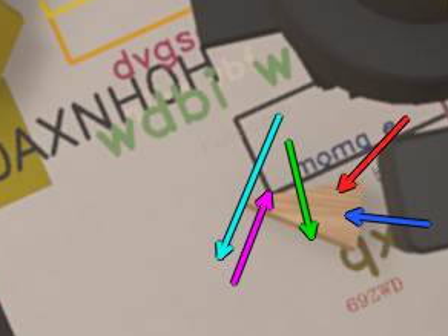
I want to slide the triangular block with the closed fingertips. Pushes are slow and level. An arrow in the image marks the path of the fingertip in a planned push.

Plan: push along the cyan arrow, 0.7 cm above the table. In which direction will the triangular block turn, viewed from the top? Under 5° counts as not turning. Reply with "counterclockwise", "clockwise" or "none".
counterclockwise
